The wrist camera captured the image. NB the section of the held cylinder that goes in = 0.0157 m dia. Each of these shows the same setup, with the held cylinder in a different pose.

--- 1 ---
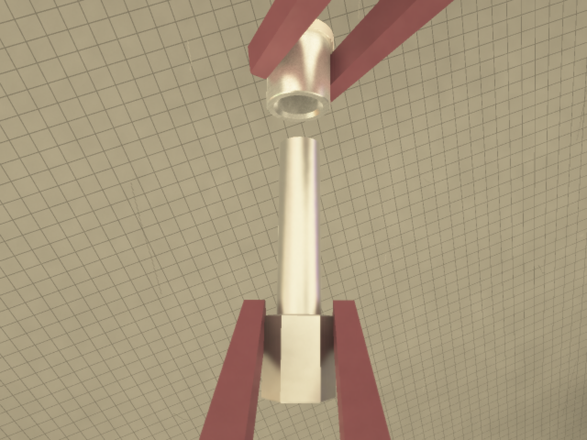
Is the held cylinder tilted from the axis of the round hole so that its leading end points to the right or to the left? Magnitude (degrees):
0 degrees
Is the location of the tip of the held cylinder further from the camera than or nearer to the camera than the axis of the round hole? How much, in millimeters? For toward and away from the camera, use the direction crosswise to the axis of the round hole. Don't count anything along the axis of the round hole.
1.8 mm further
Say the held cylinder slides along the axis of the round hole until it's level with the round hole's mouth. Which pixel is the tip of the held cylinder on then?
(300, 110)
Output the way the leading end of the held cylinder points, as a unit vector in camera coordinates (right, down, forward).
[0.01, -0.96, 0.26]

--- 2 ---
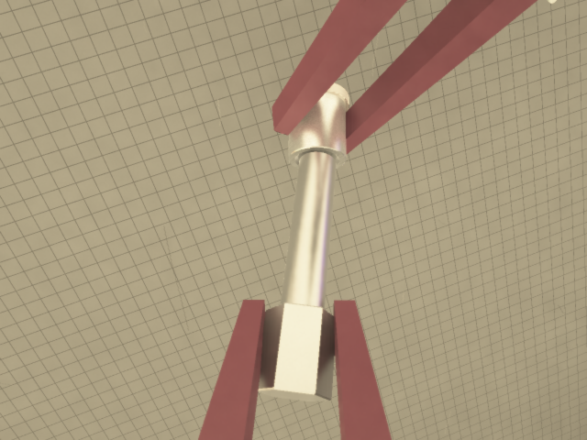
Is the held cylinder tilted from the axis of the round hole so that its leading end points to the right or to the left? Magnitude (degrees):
4 degrees right
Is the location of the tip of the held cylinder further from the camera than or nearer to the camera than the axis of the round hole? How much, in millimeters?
5.0 mm nearer
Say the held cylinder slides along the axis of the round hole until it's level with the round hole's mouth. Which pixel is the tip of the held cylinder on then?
(317, 155)
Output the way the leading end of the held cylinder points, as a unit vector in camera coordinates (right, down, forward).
[0.11, -0.87, 0.47]

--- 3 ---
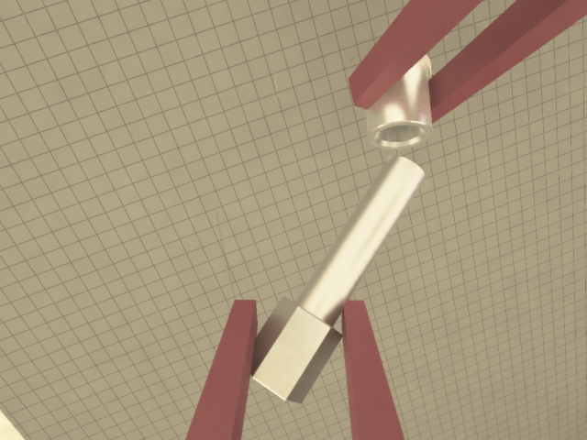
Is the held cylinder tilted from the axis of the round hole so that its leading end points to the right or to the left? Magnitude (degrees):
32 degrees right
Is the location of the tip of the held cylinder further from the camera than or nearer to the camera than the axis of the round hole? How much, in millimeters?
5.3 mm nearer
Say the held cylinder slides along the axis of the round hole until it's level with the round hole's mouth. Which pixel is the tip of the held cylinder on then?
(403, 130)
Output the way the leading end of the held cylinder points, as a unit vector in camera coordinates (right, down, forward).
[0.55, -0.82, 0.18]

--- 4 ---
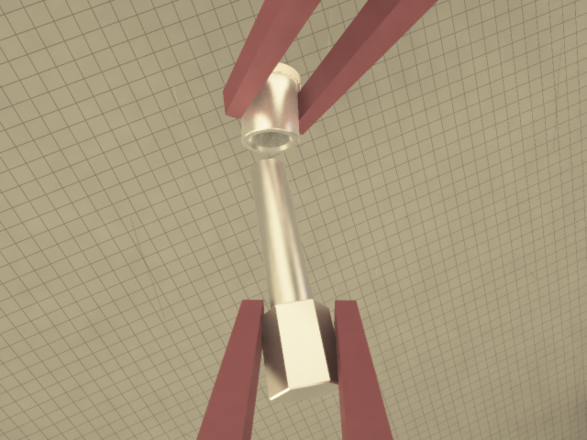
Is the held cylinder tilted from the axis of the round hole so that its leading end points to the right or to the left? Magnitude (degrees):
7 degrees left
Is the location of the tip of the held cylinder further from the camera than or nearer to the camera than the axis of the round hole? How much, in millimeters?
1.0 mm further
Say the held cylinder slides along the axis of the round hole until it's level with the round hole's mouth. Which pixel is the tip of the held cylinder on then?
(267, 143)
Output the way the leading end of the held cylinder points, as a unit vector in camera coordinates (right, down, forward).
[-0.17, -0.83, 0.53]
